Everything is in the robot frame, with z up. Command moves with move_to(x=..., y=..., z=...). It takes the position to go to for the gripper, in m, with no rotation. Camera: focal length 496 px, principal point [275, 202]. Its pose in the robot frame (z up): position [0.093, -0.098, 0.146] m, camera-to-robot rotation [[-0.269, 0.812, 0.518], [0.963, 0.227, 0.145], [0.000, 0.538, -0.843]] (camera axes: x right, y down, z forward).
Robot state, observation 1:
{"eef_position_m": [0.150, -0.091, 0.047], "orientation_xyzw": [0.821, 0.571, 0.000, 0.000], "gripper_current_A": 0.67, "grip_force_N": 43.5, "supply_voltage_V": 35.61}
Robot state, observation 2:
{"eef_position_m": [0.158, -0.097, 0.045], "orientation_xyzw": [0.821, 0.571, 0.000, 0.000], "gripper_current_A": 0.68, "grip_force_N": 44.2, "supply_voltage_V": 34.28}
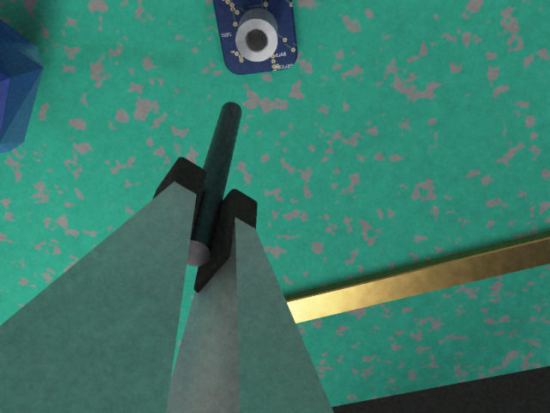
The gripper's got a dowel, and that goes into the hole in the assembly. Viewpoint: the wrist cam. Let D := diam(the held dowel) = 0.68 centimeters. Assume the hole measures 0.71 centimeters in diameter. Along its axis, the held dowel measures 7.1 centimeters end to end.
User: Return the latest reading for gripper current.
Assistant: 0.68 A

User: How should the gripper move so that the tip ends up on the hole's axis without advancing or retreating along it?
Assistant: move_to(x=0.138, y=-0.094, z=0.045)

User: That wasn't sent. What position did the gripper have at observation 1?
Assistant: [0.150, -0.091, 0.047]
